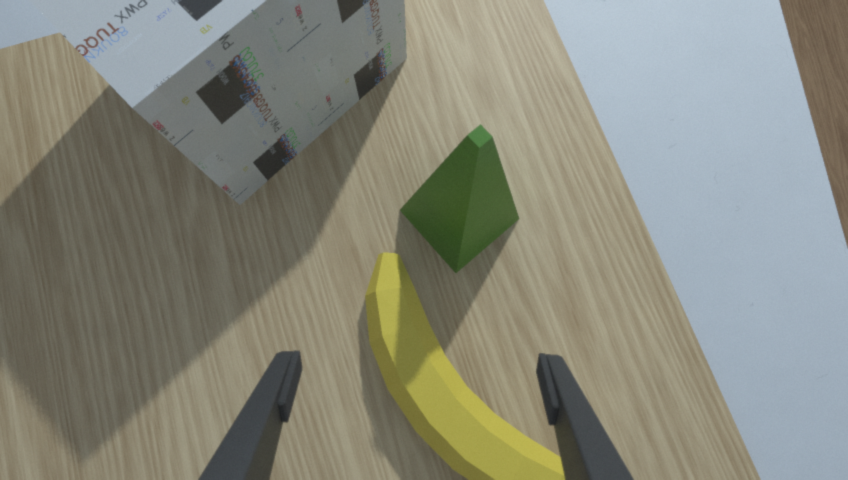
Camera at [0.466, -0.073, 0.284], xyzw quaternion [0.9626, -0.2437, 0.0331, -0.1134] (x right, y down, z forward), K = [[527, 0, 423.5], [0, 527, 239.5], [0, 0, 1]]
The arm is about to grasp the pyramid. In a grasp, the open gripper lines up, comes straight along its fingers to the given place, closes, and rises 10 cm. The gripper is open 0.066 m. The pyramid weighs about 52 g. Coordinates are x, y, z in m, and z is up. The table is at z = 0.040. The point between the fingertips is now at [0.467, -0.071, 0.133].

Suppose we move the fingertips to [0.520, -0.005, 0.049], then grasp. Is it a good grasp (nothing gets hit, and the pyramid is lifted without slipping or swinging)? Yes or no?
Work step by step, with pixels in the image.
Open fingertips: [380, 180] and [520, 182]
Their height above the table: 0.009 m
Way in: clear.
The fingers overlap it by 0.046 m from their tips.
Width at the pads: 0.048 m
Once gripped, the pads press on it about 20° from head-on.
Weight: about 52 g
Center of mass: [463, 197]
The pads can hold that.
Answer: Yes

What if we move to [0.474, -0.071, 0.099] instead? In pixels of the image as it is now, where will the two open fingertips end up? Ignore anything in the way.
[340, 351] and [532, 353]
